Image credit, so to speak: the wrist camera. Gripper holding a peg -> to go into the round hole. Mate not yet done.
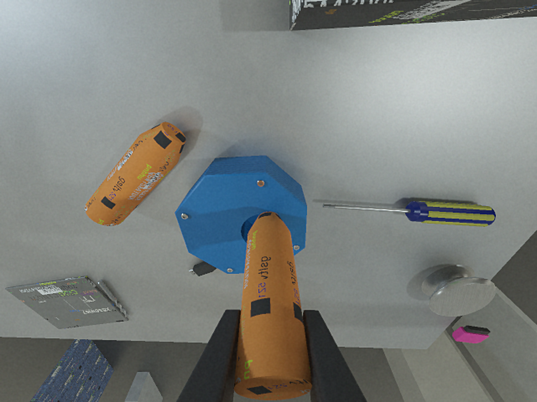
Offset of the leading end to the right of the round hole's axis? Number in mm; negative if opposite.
+4
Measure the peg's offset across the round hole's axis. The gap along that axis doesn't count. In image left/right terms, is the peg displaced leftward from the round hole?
No
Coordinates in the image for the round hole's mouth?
(263, 232)
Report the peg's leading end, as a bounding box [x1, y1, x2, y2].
[257, 211, 280, 229]
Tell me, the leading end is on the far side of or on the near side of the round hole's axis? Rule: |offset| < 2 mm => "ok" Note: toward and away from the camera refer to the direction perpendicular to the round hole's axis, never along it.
Near side
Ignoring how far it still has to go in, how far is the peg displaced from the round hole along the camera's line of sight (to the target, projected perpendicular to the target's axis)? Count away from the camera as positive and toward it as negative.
-12 mm
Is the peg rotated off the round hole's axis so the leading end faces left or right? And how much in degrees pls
1° left
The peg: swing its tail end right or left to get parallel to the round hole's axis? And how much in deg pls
1° left
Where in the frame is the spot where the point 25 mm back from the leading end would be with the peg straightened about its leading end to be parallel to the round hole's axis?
(269, 244)
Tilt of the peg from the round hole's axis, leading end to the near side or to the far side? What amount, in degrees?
4° to the near side
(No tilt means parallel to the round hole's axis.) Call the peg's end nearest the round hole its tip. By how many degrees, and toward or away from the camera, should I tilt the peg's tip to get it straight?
4 degrees, away from the camera.
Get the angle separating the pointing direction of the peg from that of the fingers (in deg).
7
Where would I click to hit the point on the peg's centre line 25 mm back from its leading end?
(269, 245)
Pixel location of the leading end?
(268, 220)
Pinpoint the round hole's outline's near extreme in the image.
(263, 213)
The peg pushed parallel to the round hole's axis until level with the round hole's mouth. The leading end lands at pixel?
(268, 220)
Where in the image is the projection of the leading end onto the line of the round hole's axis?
(263, 232)
